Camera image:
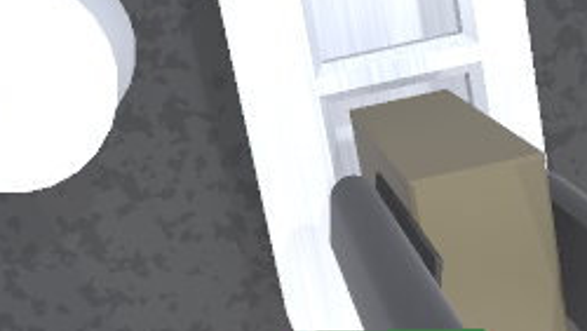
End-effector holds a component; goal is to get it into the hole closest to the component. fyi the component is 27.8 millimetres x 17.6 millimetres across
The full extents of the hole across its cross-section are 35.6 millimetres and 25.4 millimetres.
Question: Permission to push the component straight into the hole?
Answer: Yes. It's lined up and straight, so slide it straight in.
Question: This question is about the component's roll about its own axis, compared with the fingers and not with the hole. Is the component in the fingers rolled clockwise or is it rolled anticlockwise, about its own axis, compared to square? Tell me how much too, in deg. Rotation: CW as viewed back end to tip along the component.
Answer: Anticlockwise, 12 deg
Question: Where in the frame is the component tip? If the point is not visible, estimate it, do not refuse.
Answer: (409, 172)
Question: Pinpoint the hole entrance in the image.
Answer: (418, 183)
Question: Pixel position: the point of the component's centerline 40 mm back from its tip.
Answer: (475, 248)
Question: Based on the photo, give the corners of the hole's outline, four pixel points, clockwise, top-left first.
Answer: (331, 104), (472, 74), (500, 258), (366, 286)
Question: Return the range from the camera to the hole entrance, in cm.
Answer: 16.9 cm
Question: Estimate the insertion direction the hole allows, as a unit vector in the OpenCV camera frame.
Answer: [-0.02, -0.23, 0.97]
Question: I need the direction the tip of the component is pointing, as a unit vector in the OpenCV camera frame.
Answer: [-0.02, -0.23, 0.97]
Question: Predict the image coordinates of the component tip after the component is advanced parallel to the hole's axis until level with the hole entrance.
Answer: (409, 171)
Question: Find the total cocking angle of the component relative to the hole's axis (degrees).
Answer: 0 deg
